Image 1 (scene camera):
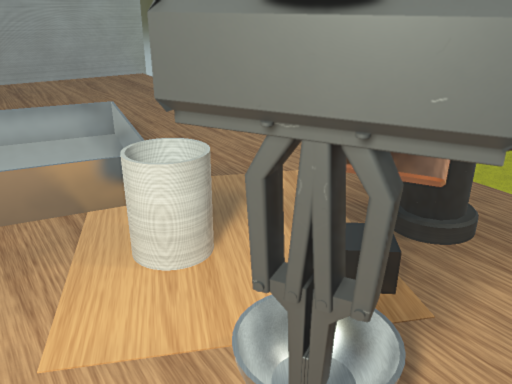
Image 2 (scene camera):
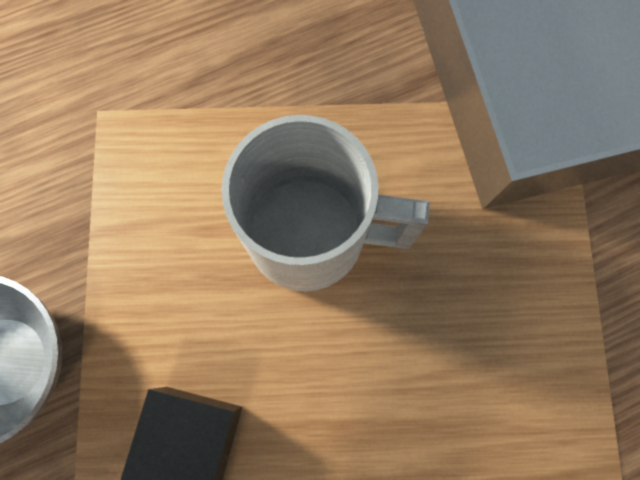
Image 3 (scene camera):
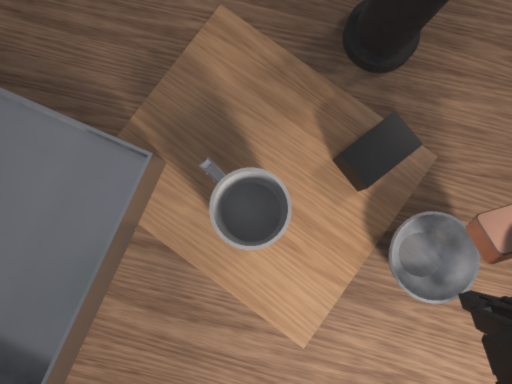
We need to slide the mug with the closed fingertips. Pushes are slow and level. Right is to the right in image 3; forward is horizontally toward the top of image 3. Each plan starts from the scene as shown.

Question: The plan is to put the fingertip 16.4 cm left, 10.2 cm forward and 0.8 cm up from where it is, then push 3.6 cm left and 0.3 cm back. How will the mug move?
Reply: It slides along with almost no turn.

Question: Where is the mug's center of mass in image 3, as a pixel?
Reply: [247, 206]

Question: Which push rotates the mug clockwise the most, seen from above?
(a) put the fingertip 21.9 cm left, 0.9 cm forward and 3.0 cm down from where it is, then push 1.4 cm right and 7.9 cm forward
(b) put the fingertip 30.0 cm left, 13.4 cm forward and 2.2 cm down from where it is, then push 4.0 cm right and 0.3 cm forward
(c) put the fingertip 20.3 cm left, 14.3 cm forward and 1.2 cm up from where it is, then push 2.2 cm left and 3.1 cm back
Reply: (b)
